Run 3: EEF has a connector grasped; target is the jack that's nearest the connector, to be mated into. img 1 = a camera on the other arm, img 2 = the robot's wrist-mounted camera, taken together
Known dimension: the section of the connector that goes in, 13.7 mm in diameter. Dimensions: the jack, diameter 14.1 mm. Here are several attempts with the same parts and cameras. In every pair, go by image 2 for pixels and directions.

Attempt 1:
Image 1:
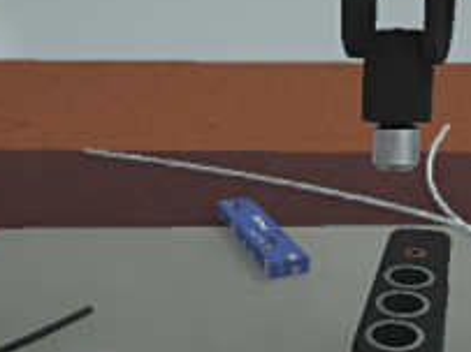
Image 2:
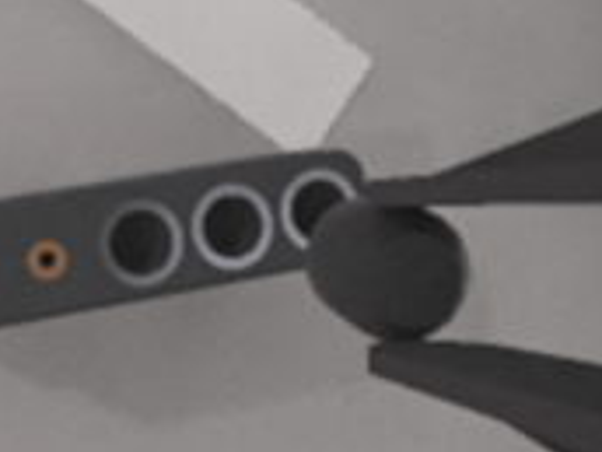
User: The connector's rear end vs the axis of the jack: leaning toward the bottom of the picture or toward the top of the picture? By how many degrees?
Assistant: 5° down
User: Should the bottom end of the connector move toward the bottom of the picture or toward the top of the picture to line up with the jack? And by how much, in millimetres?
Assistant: 3.1 mm up
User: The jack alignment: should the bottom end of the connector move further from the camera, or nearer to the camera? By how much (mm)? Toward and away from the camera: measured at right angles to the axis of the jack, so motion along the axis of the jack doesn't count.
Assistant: 4.5 mm nearer
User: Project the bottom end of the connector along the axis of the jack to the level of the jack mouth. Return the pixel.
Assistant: (251, 242)
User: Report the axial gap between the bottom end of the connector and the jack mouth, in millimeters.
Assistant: 47.1

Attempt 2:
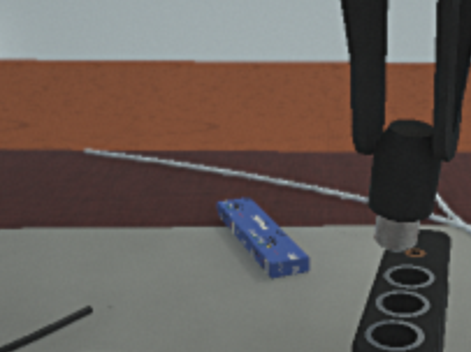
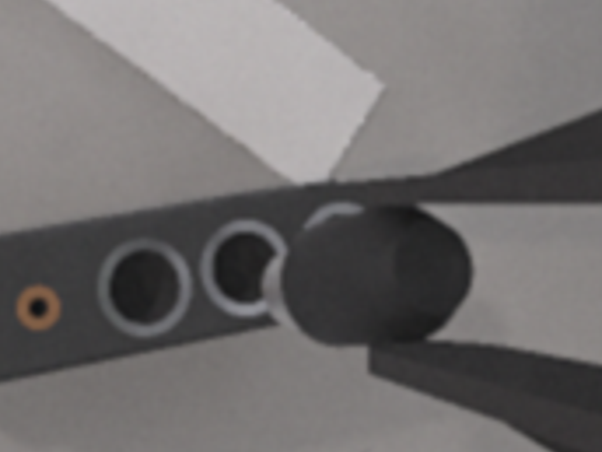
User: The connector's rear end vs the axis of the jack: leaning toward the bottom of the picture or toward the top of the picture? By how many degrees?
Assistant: 7° up
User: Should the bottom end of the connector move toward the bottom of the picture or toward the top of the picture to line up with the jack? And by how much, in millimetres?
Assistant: 3.6 mm up
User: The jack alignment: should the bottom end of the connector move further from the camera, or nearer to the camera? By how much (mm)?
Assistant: 0.4 mm nearer
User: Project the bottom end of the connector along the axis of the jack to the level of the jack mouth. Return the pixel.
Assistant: (247, 287)
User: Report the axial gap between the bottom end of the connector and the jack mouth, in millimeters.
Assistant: 21.0

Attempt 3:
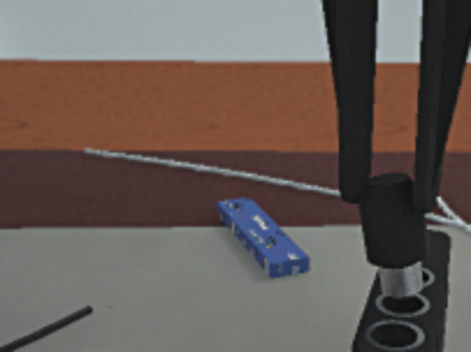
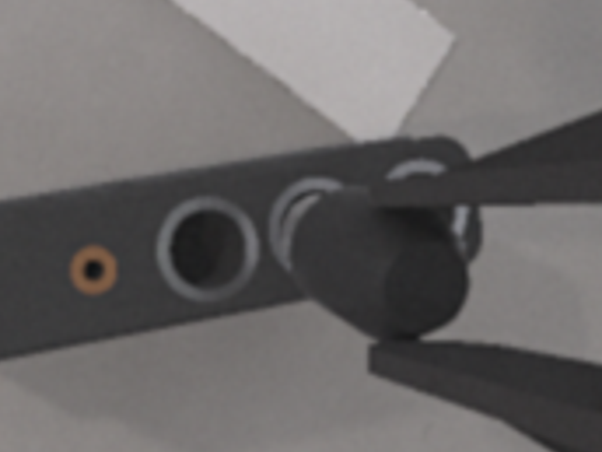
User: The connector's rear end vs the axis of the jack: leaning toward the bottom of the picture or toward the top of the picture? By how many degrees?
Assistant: 10° down
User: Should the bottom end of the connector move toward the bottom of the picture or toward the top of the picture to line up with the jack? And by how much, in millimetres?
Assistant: 0.4 mm up
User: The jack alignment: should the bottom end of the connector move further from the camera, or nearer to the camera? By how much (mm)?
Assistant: 1.7 mm further
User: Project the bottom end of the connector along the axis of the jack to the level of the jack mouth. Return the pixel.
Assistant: (308, 231)
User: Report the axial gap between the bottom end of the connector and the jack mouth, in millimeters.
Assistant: 2.7

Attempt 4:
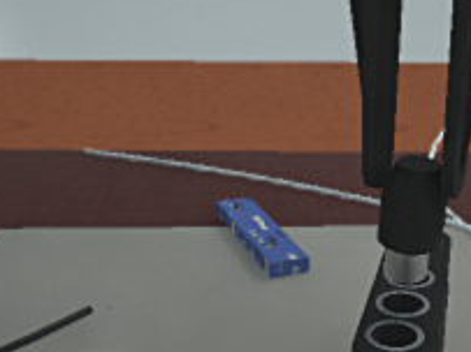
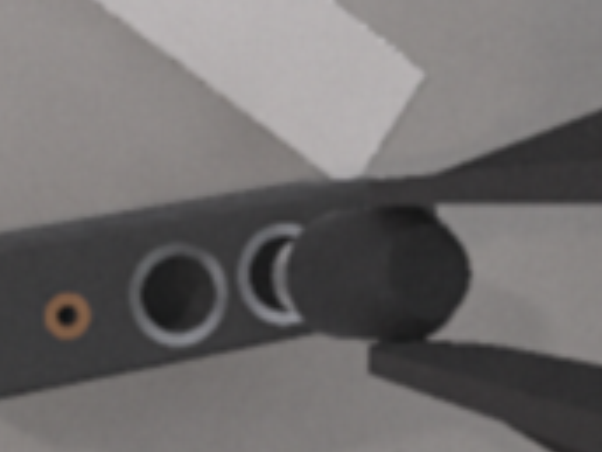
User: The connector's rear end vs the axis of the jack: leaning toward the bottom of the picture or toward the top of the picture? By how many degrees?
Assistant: 4° up
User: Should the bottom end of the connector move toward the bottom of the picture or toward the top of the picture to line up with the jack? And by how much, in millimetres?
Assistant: 0.0 mm
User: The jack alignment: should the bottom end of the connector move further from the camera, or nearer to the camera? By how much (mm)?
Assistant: 0.1 mm further
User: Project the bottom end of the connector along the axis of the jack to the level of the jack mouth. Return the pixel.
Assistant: (284, 274)
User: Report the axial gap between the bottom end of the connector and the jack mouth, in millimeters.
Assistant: 9.4

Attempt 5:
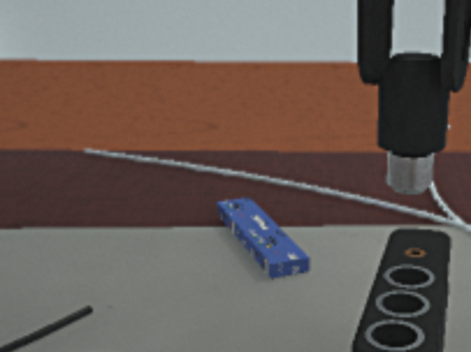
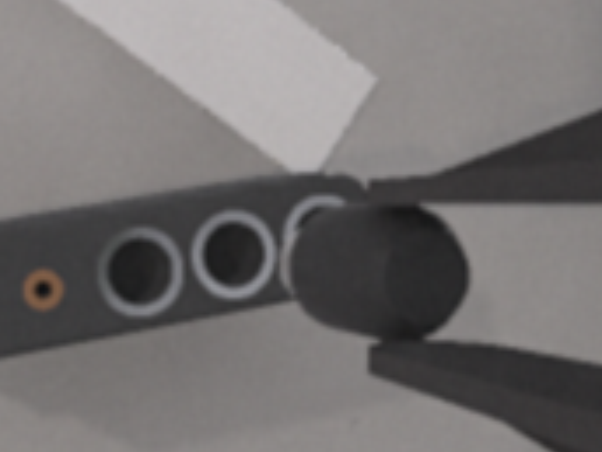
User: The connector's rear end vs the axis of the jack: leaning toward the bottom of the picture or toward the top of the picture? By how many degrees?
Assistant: 0°
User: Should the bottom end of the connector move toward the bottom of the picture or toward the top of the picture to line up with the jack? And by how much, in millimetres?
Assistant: 0.0 mm
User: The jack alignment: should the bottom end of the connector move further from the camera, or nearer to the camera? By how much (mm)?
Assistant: 0.0 mm
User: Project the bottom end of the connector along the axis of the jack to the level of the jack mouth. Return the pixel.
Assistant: (234, 254)
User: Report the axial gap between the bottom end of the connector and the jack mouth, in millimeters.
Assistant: 40.0
